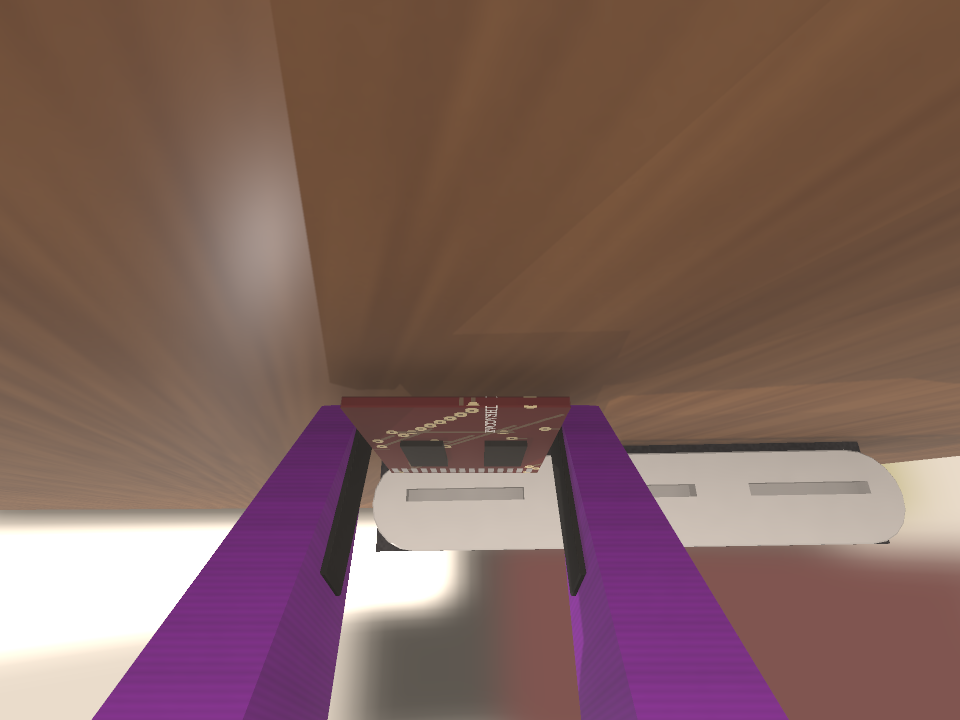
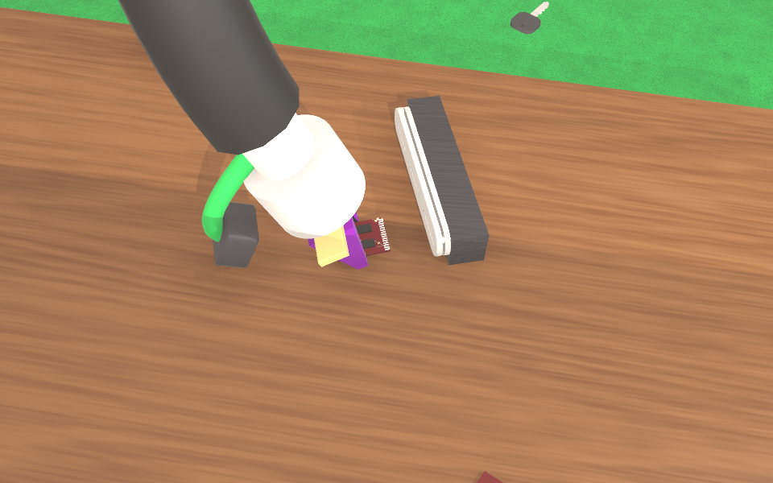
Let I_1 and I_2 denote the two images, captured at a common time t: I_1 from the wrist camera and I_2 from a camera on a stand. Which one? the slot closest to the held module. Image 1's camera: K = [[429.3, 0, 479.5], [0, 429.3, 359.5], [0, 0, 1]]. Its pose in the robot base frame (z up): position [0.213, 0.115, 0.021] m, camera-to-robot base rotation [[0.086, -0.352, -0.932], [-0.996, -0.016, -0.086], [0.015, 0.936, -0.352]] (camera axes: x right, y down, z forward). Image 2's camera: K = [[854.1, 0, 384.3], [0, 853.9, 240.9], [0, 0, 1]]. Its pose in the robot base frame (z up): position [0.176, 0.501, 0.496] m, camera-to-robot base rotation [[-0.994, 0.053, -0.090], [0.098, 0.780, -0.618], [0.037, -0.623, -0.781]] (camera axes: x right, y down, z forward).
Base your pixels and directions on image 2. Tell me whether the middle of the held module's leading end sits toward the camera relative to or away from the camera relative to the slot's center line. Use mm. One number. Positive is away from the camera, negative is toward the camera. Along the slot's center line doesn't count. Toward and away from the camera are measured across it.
3.5
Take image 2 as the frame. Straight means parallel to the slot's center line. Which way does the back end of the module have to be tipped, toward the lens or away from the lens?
Toward the lens
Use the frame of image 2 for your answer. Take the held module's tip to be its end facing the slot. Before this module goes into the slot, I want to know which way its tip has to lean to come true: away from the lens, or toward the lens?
Away from the lens
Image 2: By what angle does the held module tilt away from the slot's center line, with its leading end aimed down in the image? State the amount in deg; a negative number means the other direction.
-3
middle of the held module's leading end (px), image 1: (464, 469)
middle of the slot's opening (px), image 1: (465, 494)
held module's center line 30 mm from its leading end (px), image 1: (458, 422)
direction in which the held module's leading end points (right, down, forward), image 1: [0.00, 0.46, 0.89]
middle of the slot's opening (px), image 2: (428, 226)
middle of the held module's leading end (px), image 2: (386, 233)
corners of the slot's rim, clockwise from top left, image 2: (423, 208), (433, 242), (433, 245), (423, 211)
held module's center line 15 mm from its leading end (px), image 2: (366, 237)
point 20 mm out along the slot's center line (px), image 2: (401, 230)
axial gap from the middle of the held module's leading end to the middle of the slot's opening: 30.8 mm
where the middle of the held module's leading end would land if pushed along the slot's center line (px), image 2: (427, 228)
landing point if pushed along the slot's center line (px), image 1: (470, 481)
